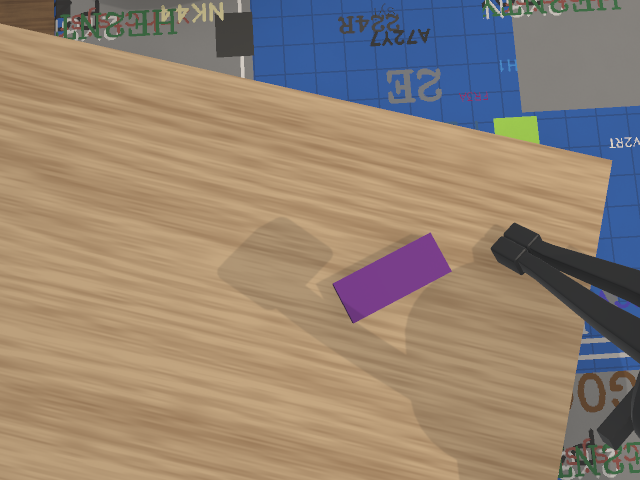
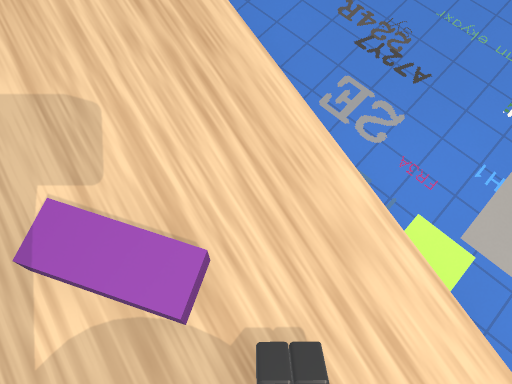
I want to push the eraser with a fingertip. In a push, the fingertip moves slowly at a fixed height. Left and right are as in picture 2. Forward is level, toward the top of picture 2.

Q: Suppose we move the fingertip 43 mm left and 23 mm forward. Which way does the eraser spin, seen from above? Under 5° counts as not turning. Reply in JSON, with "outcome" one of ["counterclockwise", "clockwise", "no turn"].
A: {"outcome": "no turn"}
